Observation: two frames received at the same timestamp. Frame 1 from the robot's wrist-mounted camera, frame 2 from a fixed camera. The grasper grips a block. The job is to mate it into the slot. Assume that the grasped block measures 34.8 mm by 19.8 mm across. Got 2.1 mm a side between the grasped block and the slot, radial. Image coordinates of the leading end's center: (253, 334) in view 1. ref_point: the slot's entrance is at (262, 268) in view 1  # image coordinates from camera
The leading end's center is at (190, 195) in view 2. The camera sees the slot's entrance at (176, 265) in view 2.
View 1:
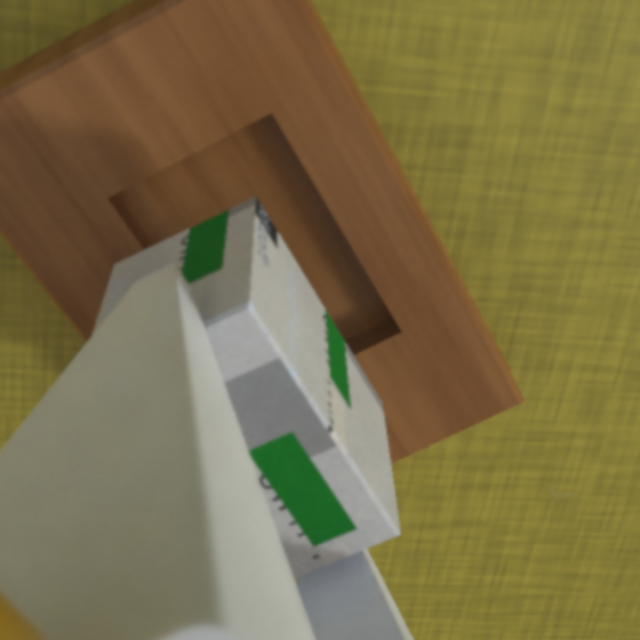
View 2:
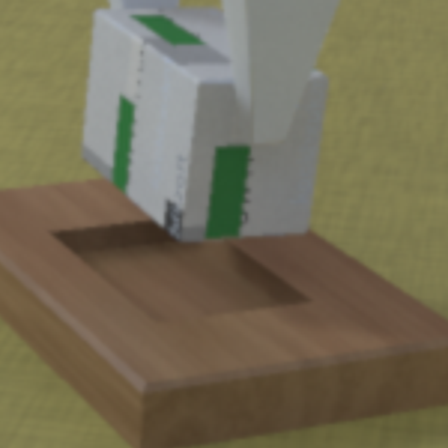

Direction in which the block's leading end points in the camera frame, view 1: [-0.03, -0.39, 0.92]
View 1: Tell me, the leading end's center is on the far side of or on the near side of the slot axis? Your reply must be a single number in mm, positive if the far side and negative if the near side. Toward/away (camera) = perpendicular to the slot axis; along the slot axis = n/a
3.6
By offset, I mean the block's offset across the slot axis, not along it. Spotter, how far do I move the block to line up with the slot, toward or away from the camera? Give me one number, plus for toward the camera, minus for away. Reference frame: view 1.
+3.6 mm
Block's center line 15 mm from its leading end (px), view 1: (249, 412)
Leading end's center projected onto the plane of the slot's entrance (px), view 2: (187, 257)
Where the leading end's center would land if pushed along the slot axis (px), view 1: (251, 292)
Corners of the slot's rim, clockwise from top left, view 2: (48, 232), (192, 214), (314, 301), (157, 323)
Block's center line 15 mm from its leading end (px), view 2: (201, 96)
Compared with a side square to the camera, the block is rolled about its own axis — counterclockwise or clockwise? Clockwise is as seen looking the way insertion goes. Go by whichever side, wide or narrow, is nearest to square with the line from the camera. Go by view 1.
Counterclockwise
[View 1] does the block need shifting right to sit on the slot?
yes
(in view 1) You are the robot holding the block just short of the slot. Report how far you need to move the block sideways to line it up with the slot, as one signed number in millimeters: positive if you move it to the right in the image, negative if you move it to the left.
+1.7 mm
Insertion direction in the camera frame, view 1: [-0.10, -0.40, 0.91]
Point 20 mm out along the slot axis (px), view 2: (181, 132)
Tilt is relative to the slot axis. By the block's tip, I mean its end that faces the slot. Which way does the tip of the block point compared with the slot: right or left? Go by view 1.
Right
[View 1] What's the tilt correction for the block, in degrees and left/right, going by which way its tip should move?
3.8° left
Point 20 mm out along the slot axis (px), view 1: (269, 362)
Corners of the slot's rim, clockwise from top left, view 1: (107, 198), (271, 113), (401, 332), (253, 403)
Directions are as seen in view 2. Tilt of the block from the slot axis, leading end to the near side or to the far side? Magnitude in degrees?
1.1 degrees to the far side
